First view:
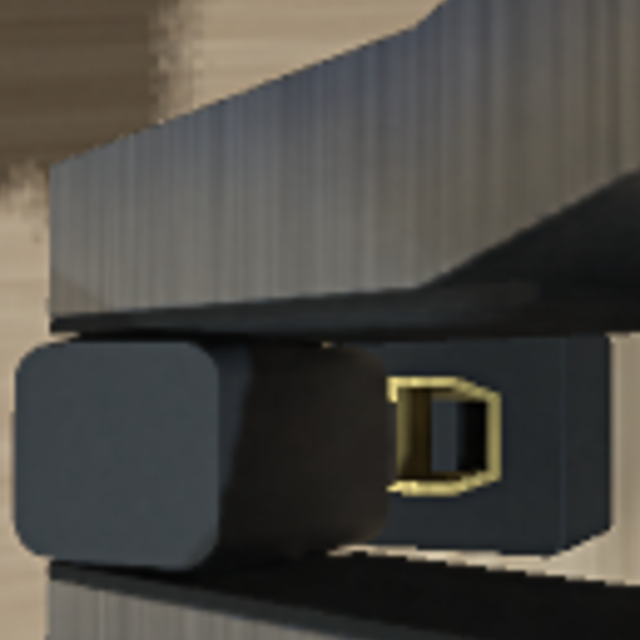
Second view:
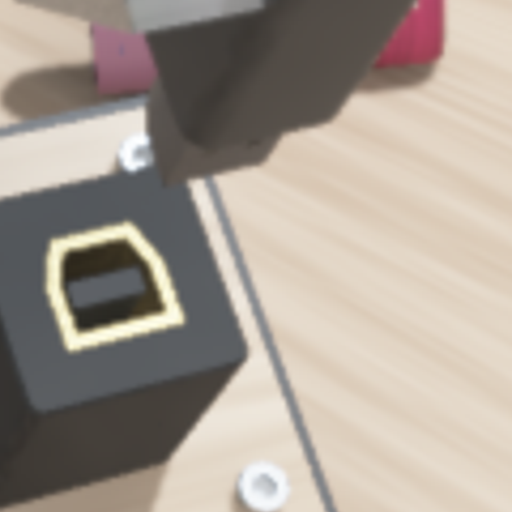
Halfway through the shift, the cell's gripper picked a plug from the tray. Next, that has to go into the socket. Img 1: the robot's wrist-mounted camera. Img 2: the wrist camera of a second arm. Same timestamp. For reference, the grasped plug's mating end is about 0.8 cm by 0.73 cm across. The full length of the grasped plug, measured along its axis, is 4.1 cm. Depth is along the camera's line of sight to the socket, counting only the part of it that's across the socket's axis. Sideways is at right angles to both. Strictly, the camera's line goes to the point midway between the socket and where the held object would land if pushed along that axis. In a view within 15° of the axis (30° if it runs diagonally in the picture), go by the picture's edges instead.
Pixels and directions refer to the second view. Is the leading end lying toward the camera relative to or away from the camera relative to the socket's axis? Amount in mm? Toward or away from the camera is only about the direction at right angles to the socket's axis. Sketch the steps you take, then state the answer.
The second view: leading end at [197, 132], socket at [108, 283]
The first view: leading end at [344, 441], socket at [441, 435]
Let g be the gap along the axis, d the offset away from the second view's camera, and s the offset to the right in the second view
s ≈ 0.0 mm
In the second view it looks 12.9 mm out along the axis: 0.42 g + 0.91 d = 12.9
In the first view it looks 6.4 mm out along the axis: 0.21 g - 0.6 d + 0.77 s = 6.4
Solving: g = 30.6 mm, d = 0.0 mm
Answer: 0.0 mm
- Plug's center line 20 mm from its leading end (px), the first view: [251, 446]
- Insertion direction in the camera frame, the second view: [-0.33, 0.34, 0.88]
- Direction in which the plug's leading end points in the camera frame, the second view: [-0.33, 0.34, 0.88]
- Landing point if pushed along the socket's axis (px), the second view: [108, 282]
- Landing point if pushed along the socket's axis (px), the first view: [443, 435]
